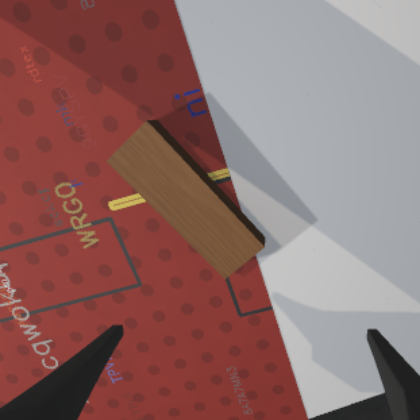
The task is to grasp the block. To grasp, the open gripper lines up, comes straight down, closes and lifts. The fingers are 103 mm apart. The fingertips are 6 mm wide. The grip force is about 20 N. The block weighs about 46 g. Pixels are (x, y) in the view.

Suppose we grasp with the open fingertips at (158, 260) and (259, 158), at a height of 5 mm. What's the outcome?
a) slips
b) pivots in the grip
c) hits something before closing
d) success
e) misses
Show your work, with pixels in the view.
Way in: clear.
The fingers overlap it by 15 mm from their tips.
Width at the pads: 36 mm
Once gripped, the pads press on it head-on.
Weight: about 46 g
Center of mass: (192, 202), 11 mm horizontally from the middle of where it's gripped
The pads can hold that.
Answer: d
